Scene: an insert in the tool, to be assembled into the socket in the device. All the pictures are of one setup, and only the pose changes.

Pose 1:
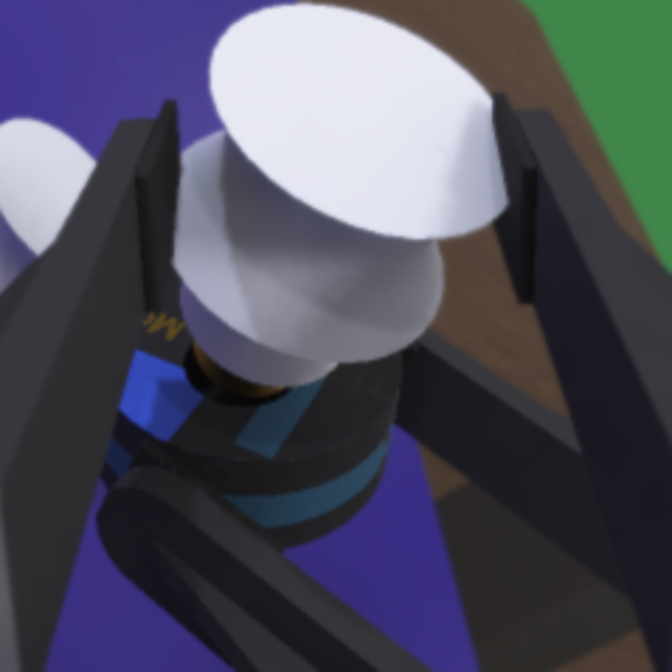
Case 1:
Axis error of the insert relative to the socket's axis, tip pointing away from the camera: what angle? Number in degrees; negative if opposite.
13

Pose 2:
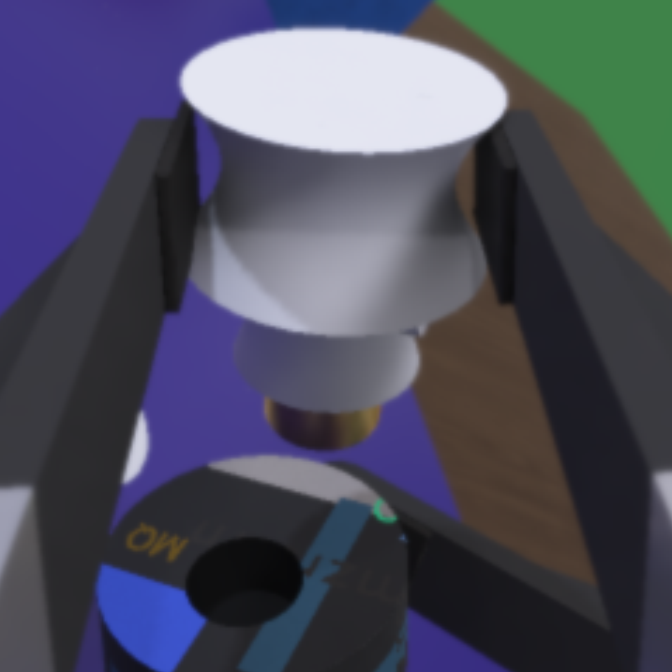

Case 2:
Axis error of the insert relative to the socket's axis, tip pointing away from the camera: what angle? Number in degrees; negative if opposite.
3

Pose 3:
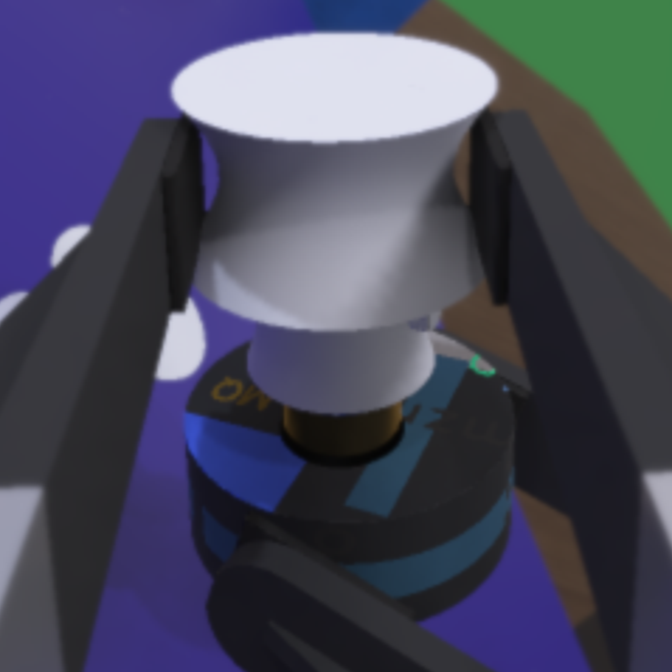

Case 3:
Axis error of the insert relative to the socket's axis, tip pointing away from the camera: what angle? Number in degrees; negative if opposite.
0

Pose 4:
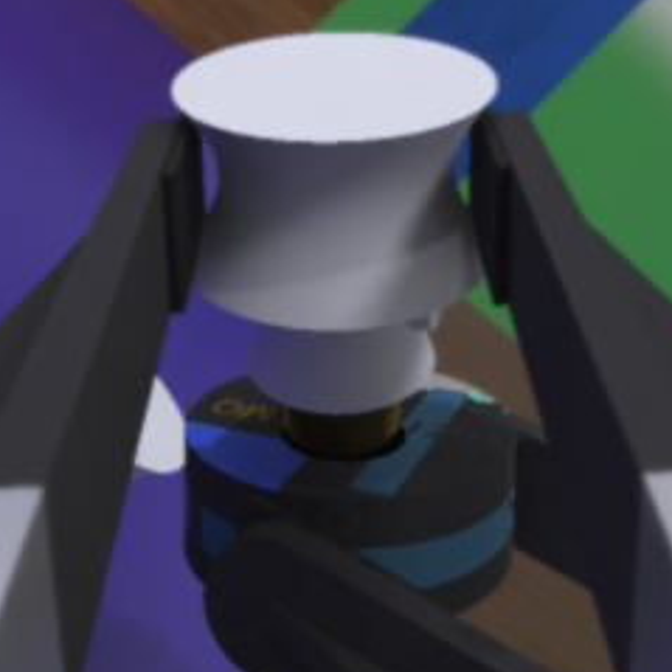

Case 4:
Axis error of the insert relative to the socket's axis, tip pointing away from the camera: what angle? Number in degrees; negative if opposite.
13
